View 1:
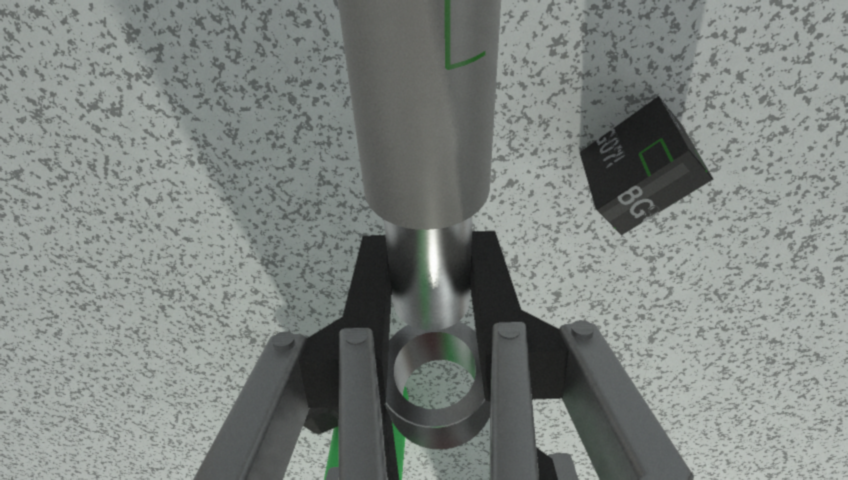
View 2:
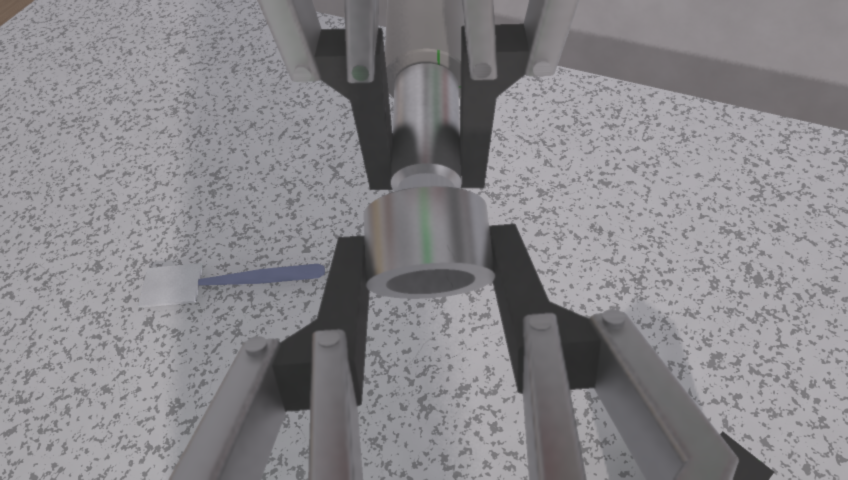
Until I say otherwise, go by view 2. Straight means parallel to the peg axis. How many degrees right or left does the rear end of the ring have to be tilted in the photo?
4° left.

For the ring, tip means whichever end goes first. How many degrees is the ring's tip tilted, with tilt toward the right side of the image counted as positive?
-4°

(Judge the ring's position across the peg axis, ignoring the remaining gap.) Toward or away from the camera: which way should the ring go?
Away from the camera

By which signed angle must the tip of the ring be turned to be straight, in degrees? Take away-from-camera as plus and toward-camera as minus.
+8°

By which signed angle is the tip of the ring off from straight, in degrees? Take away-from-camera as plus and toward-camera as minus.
-8°
